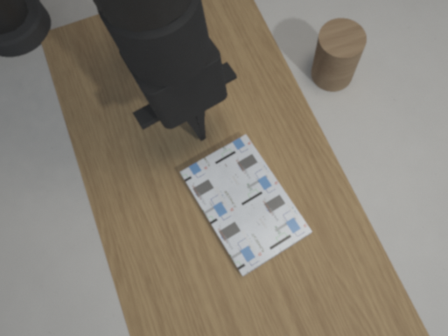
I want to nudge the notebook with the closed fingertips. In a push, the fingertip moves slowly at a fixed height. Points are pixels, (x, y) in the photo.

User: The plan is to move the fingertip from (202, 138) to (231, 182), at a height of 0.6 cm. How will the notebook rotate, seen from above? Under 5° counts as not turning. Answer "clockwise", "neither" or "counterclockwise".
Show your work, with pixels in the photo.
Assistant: In the photo, it goes mostly down.
The center of mass is at (244, 202).
The push's line passes through the center of mass.
Pushing down, through the center of mass, slides it with almost no turn.
Answer: neither
